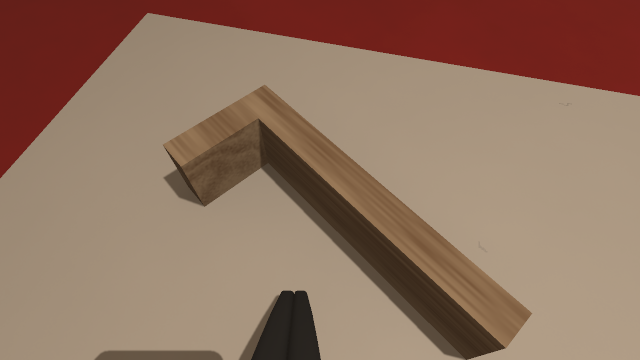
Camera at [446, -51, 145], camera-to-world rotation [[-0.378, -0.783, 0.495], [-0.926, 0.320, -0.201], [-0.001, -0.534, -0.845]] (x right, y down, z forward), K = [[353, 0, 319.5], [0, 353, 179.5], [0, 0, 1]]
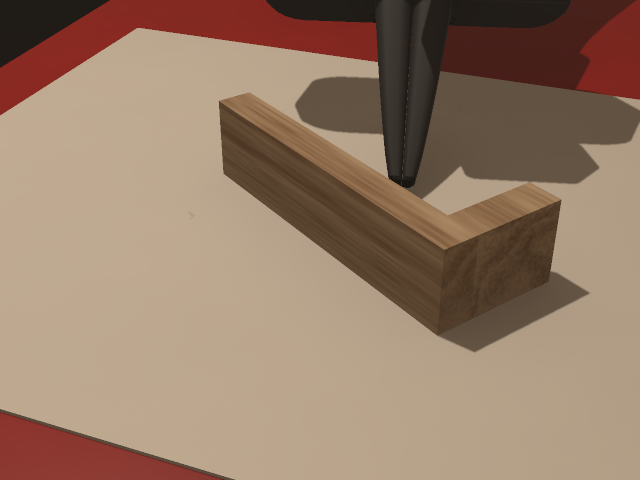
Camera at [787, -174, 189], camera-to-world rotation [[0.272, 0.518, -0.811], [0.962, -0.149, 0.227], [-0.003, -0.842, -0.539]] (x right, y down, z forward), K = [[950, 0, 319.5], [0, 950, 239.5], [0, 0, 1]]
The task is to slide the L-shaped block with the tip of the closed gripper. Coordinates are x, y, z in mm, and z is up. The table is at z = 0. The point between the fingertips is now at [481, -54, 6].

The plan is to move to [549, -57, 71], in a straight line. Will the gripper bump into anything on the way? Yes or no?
No

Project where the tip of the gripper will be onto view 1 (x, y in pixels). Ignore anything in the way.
[217, 45]
